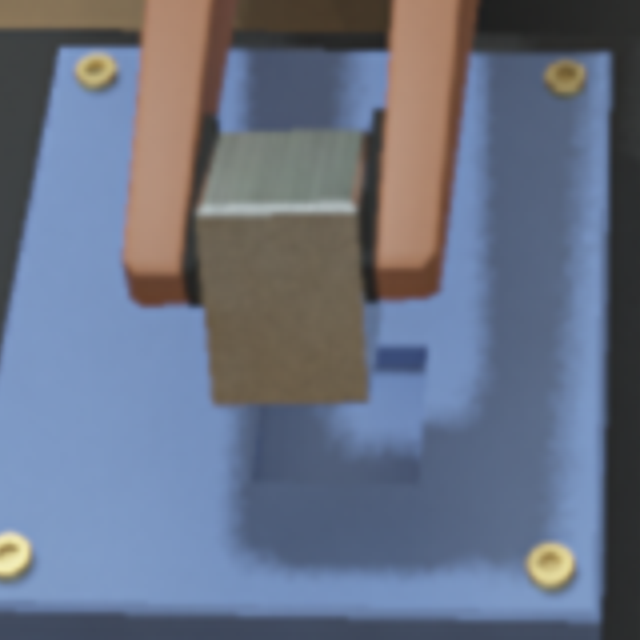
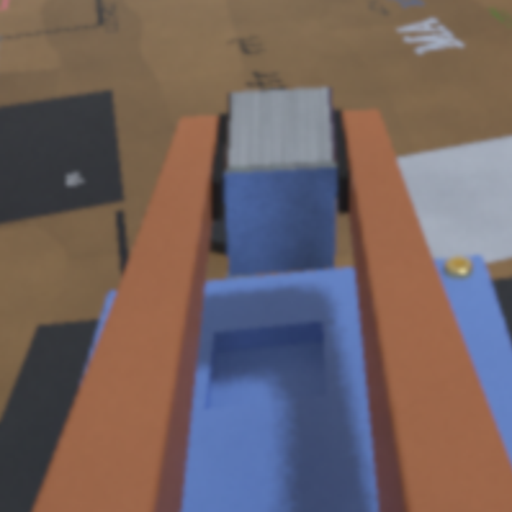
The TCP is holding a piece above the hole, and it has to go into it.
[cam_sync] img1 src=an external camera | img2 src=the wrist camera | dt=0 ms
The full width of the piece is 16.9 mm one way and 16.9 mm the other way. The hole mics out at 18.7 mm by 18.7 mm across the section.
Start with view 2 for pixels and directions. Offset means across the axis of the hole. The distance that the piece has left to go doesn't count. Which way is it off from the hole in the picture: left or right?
Right
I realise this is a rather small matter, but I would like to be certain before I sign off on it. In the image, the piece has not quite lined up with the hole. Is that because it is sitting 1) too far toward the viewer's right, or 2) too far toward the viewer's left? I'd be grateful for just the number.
1
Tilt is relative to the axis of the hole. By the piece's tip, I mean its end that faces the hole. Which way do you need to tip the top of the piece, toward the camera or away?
away
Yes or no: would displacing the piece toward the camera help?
Yes
